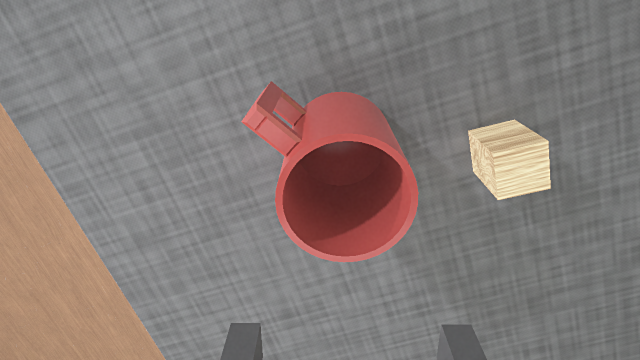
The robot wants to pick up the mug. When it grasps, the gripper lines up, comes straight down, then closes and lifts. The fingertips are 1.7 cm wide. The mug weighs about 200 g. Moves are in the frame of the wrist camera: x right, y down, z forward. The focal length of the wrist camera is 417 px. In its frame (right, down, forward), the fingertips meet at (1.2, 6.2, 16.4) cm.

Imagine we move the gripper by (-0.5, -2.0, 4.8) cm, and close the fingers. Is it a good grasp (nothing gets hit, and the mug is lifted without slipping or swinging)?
No.
